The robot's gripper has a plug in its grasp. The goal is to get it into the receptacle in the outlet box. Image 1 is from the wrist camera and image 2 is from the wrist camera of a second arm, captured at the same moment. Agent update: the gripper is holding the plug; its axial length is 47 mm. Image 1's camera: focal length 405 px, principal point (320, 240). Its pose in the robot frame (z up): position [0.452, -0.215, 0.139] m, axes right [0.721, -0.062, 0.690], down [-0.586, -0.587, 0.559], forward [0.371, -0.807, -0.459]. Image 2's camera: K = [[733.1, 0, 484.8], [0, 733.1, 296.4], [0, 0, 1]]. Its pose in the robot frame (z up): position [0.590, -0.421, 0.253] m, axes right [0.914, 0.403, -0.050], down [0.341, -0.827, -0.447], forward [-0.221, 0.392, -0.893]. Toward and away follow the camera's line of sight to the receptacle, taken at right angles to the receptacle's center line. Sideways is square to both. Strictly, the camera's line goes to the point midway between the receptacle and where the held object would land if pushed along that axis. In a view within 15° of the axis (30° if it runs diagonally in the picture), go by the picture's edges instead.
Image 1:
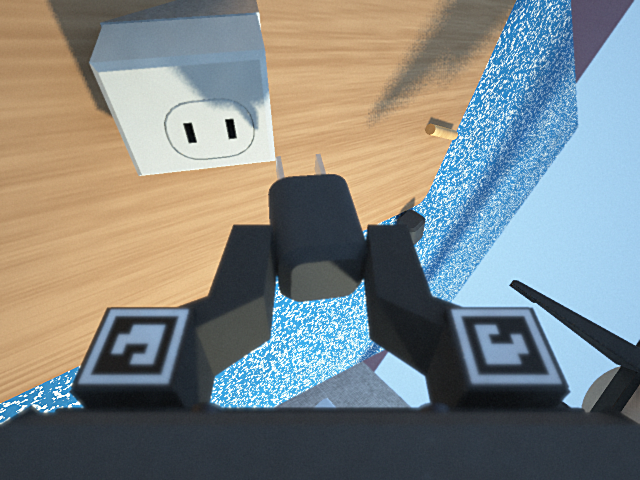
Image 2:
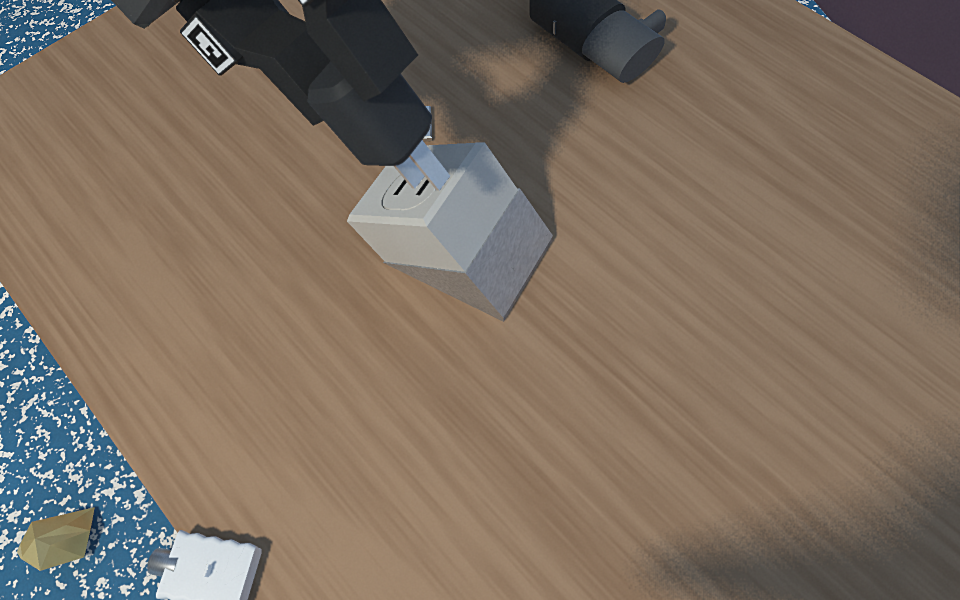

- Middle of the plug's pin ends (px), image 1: (297, 162)
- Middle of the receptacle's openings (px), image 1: (210, 131)
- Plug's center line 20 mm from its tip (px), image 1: (307, 205)
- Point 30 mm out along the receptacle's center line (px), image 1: (212, 196)
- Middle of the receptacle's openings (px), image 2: (411, 187)
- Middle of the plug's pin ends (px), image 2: (431, 183)
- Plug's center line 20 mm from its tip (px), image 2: (394, 137)
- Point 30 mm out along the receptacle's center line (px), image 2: (360, 124)
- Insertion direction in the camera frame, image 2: [0.51, 0.60, 0.61]
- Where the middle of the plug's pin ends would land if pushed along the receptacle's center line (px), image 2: (449, 205)
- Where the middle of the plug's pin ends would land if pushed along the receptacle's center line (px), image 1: (293, 142)
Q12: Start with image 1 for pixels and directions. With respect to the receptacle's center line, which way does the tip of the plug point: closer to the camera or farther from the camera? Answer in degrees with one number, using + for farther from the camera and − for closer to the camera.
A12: 0
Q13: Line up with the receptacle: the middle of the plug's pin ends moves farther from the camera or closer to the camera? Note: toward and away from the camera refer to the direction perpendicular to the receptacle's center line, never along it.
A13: Closer
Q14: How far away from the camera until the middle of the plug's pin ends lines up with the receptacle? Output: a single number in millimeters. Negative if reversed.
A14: -7.8
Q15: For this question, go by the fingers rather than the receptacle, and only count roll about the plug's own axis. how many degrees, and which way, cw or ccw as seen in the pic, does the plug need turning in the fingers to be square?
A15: 4° ccw
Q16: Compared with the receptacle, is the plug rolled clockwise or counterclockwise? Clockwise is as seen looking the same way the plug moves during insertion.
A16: Clockwise
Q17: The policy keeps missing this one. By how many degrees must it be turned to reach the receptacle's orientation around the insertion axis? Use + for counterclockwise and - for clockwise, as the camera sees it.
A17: 3°
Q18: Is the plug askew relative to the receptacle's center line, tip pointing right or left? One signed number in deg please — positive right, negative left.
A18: 0
